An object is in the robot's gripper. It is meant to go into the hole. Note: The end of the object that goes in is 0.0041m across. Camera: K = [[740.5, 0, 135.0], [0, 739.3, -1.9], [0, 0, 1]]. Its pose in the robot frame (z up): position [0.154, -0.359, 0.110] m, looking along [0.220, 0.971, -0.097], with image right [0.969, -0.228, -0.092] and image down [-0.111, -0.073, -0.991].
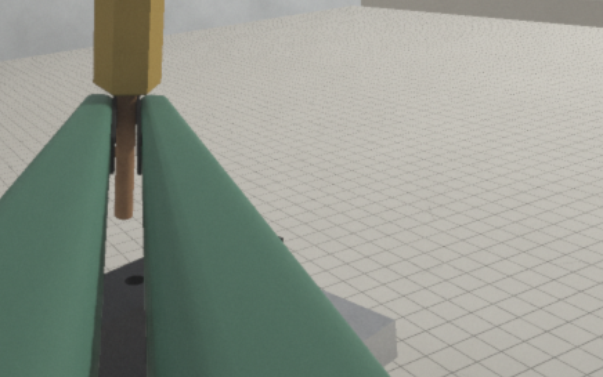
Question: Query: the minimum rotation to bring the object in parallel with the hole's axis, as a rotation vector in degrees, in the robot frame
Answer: [-12, -4, 0]
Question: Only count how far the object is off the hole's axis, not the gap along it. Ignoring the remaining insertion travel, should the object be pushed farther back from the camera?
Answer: Yes.
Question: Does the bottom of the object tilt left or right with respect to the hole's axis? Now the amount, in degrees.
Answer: left, 6°
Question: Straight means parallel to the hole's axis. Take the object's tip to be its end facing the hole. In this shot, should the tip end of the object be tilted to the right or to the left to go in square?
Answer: It should be tilted to the right.
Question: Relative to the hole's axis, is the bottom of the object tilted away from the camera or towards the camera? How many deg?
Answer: away, 11°
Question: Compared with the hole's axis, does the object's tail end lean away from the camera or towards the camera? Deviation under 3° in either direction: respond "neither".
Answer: towards
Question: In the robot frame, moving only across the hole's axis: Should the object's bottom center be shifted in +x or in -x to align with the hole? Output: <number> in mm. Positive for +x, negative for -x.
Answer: 1.8
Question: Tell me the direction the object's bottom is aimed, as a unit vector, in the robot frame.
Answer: [-0.07, 0.21, -0.98]
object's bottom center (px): (123, 214)
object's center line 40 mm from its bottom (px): (128, 41)
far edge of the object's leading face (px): (123, 209)
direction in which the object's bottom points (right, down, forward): [-0.03, 0.96, 0.28]
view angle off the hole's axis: 64°
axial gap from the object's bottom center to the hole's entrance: 16.9 mm
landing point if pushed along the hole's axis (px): (130, 288)
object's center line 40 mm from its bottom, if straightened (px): (106, 33)
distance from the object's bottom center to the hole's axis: 3.9 mm
